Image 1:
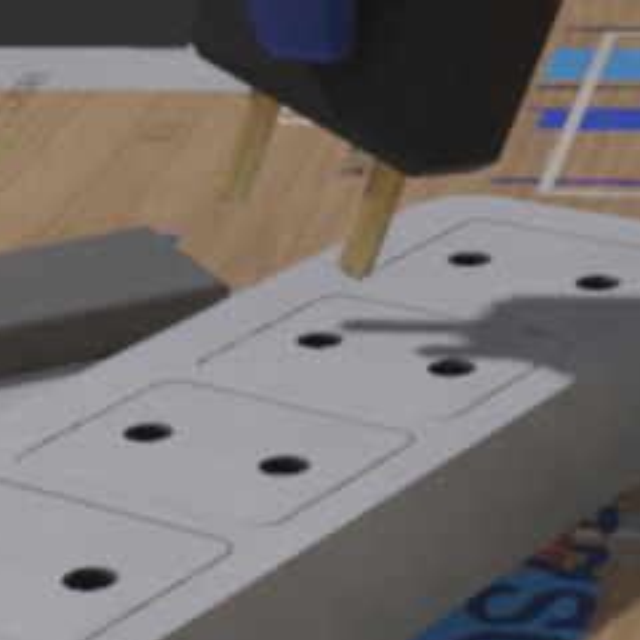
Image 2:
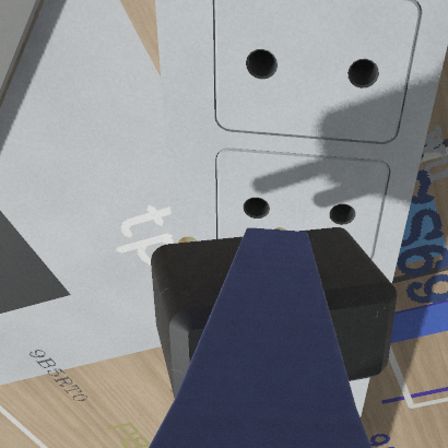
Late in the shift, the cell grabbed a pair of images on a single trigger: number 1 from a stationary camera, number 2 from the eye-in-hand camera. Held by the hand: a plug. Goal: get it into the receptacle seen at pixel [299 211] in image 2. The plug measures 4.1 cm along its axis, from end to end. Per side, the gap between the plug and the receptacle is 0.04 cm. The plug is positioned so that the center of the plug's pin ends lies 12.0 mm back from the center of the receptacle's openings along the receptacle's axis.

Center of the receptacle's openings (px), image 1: (384, 353)
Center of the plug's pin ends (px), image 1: (291, 236)
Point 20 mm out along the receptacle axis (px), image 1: (380, 186)
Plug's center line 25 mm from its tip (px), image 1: (365, 32)
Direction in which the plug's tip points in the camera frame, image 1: [-0.33, 0.79, 0.52]
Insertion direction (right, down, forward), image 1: [0.06, 0.83, 0.55]
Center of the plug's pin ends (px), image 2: (233, 240)
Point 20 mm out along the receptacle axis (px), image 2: (298, 272)
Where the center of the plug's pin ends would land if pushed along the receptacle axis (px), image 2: (238, 205)
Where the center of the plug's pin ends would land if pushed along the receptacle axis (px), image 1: (295, 333)
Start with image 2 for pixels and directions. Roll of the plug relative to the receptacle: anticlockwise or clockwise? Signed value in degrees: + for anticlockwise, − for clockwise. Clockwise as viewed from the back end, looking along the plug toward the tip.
0
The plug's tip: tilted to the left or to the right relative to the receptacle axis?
Left
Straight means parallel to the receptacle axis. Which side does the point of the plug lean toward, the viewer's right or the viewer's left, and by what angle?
The viewer's left, 17°
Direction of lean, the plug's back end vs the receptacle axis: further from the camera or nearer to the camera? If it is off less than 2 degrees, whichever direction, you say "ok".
Nearer
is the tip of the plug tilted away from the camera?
yes
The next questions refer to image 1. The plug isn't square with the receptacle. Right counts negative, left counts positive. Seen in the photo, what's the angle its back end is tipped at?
-22°
